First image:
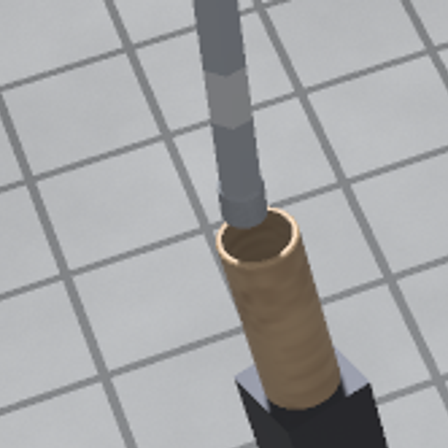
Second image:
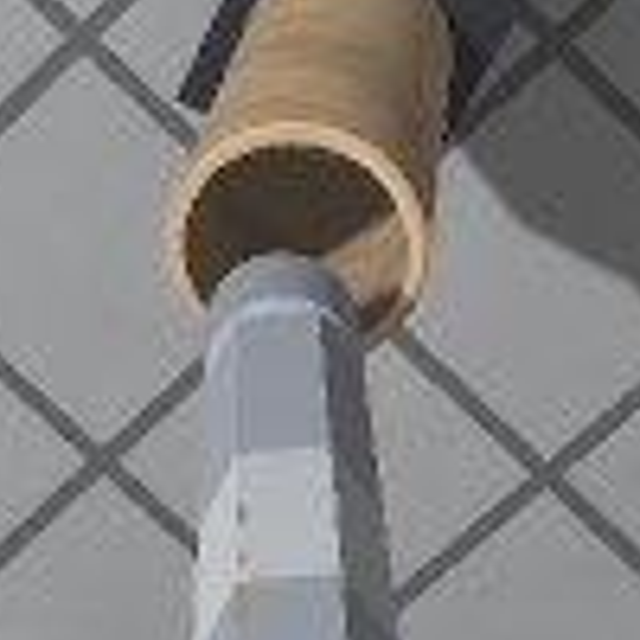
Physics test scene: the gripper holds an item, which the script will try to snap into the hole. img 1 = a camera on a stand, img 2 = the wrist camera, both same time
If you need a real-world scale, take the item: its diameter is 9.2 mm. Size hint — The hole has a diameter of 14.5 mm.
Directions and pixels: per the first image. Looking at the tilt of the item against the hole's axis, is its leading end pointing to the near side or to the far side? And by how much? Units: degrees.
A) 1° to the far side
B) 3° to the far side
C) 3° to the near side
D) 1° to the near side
B
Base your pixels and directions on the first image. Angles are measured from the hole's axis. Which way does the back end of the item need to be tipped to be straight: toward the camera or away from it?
The back end needs to be tipped away from the camera.
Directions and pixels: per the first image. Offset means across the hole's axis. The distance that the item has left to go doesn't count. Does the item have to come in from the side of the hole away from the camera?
No
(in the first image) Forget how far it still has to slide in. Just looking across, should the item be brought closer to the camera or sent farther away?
farther away
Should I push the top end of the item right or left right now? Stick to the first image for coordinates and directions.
Left
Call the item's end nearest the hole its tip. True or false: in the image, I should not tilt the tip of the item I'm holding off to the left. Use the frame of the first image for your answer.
True
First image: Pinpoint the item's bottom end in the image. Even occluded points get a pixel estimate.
[244, 214]
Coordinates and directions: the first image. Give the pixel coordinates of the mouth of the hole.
[257, 235]
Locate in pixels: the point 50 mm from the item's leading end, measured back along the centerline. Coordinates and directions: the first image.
[218, 25]
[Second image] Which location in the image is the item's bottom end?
[282, 319]
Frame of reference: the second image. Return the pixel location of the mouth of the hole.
[295, 250]
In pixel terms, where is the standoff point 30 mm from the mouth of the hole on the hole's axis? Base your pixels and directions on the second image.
[239, 462]
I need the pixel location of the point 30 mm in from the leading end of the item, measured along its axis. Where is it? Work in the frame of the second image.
[291, 541]
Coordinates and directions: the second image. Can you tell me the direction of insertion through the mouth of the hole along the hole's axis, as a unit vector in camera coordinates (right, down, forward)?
[0.12, -0.33, 0.94]
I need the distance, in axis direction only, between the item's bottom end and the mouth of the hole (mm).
7.6 mm
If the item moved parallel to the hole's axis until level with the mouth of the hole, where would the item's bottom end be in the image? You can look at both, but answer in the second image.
[294, 273]
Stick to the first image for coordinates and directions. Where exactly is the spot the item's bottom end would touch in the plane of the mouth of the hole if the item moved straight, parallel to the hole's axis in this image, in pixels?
[253, 241]
